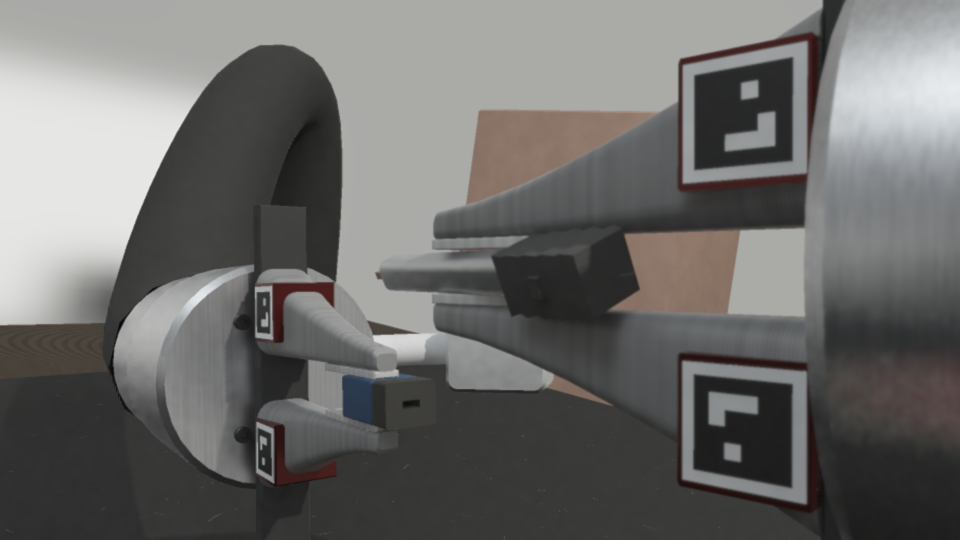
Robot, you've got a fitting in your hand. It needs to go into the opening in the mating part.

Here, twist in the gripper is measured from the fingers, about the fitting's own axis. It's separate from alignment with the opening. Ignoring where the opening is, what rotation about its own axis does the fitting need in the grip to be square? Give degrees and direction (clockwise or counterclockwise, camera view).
23.0° clockwise
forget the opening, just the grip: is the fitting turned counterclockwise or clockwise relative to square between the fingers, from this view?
counterclockwise
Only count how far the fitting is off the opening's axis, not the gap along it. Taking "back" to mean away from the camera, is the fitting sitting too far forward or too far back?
too far forward
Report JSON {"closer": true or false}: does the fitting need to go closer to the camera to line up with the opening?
{"closer": false}
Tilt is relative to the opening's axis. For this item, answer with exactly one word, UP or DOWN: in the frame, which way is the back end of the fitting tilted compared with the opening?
DOWN
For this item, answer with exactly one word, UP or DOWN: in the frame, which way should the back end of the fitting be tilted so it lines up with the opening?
UP
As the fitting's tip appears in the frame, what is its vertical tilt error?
Tip tilted up
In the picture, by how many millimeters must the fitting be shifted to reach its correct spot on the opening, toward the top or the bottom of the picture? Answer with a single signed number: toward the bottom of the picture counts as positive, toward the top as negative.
+27.8 mm
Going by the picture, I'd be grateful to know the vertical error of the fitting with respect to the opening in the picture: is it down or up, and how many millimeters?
Up, 27.8 mm
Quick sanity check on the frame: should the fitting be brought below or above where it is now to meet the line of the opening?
Below
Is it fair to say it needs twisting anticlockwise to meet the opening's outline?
No
